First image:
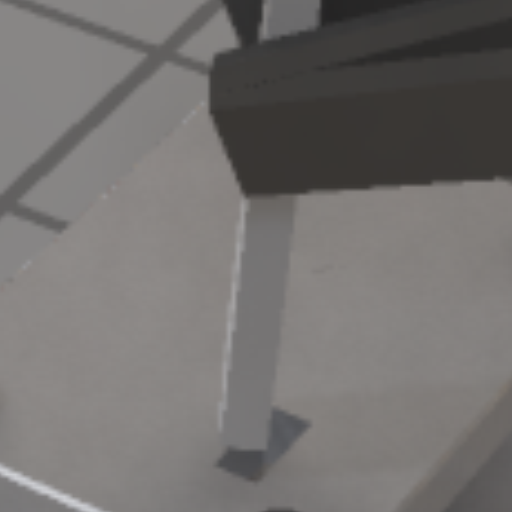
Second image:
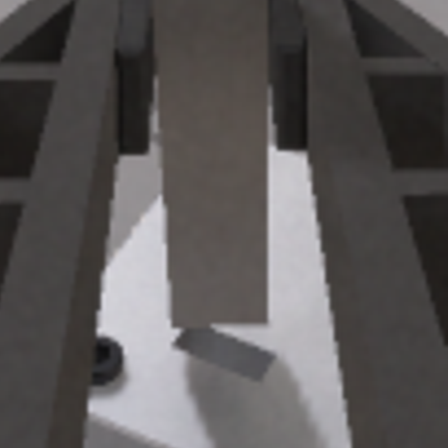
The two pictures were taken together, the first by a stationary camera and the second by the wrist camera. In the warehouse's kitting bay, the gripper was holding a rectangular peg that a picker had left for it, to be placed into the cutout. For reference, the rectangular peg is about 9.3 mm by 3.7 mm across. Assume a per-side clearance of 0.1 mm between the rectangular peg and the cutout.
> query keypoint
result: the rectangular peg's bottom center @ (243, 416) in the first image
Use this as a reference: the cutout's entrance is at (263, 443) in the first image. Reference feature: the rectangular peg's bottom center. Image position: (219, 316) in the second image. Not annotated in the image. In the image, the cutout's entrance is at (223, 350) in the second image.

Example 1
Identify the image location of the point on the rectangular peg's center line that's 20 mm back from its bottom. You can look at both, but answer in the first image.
(267, 213)

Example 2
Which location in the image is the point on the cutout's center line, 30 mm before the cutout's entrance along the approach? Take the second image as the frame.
(233, 116)

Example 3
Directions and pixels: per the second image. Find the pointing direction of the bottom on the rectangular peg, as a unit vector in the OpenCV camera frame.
[0.00, 0.78, 0.62]

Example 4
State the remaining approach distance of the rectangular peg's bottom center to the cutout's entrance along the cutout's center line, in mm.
2.8 mm

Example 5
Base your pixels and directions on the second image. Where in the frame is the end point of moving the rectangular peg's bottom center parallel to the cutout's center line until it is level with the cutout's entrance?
(219, 336)

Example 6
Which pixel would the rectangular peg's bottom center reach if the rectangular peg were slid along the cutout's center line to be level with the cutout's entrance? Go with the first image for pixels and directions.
(240, 445)

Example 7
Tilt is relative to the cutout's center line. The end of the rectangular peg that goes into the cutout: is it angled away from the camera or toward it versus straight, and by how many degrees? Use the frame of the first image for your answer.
Away from the camera, 3°

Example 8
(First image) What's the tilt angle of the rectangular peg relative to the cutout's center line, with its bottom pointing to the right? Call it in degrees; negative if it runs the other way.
-1

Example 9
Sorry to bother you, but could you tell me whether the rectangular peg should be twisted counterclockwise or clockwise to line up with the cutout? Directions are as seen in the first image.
Clockwise

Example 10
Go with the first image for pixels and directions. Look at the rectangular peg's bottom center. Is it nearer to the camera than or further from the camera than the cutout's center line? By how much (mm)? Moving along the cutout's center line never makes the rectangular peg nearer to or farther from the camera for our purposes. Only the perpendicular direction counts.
0.5 mm nearer

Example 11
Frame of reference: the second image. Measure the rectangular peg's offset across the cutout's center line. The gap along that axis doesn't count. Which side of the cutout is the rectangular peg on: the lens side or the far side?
the far side
